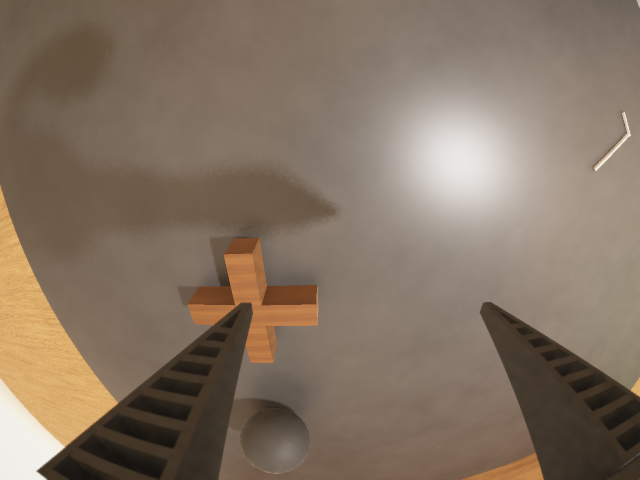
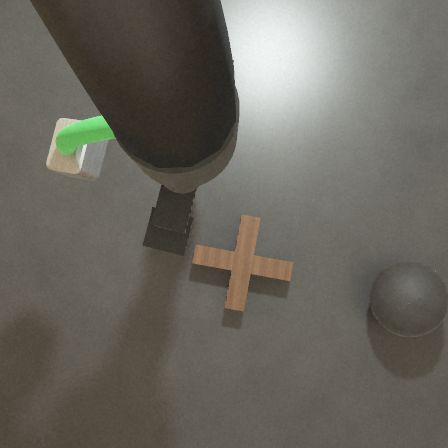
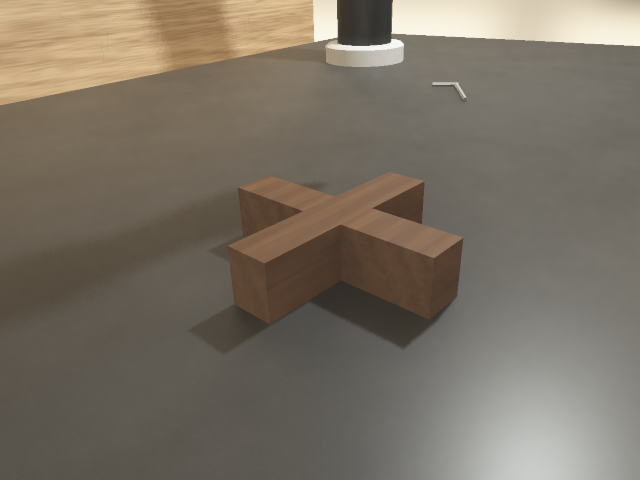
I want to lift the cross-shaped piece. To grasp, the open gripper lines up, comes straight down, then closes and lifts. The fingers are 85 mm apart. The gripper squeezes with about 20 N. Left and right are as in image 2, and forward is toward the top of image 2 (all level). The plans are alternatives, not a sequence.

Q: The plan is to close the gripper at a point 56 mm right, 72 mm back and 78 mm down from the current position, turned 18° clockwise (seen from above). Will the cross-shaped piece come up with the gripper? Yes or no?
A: No

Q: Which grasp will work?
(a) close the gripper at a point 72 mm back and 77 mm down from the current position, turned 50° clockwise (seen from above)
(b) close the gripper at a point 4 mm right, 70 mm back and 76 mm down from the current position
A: (b)

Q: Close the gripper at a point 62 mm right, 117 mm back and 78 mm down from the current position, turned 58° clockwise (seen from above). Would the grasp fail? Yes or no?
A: Yes

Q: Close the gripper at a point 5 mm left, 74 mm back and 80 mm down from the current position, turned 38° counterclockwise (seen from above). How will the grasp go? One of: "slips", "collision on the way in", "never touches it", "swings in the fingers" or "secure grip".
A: slips
